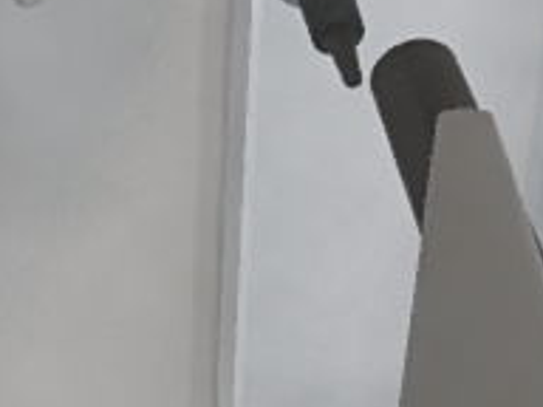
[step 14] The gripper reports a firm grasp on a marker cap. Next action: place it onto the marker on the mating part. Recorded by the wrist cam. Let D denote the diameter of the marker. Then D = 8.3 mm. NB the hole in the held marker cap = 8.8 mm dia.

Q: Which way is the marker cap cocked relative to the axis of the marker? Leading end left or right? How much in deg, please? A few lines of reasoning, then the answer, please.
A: Leading end at (413, 73)
10 mm back along its center line: (433, 125)
If it were straight, that would be at (433, 125)
The difference has a component of 0.0 px right
At about 8.27 px/mm, that's 0.0 / 8.27 = 0.0 mm
Its back end leans asin(0.0 / 10) = 0° that way
Answer: 0°
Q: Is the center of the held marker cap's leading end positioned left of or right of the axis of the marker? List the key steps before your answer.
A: Leading end at (413, 73), marker at (353, 81)
Gap along the axis ≈ 0.9 mm
Pushed straight on, it lands at (411, 69)
Its miss has a component of 58.9 px right
Scale that way ≈ 7.81 px/mm
Offset = 58.9 / 7.81 = 7.5 mm
Answer: right
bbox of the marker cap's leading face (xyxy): [369, 36, 457, 109]
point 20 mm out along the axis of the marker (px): (389, 191)
